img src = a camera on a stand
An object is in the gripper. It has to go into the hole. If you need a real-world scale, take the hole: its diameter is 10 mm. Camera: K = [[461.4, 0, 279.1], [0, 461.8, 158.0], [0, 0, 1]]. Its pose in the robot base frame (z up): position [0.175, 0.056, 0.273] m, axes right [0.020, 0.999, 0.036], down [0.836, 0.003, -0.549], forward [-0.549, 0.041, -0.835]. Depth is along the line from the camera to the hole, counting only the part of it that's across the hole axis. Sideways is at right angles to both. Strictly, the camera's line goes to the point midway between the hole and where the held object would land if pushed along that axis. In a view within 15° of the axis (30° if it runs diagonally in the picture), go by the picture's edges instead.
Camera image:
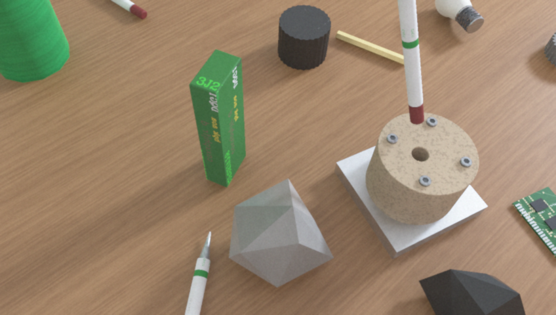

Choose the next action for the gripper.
Swing the object's rear end 21° to the right, pivoting on its bottom. Shift the object 10 mm to the right and 13 mm toward the viewer. Then guide it straight in.
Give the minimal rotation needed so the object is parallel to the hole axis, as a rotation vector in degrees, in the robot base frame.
[-18, 11, 0]
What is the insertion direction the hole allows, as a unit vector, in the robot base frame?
[0.00, 0.00, -1.00]
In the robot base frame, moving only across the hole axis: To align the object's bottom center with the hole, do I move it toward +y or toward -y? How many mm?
2 mm +y
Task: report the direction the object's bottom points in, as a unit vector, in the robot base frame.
[0.19, 0.30, -0.93]
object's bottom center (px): [417, 121]
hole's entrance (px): [420, 154]
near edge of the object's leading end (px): [415, 124]
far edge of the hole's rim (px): [423, 148]
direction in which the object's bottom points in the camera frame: [0.27, 0.67, 0.69]
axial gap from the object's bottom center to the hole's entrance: 11 mm
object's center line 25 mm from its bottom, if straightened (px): [430, 92]
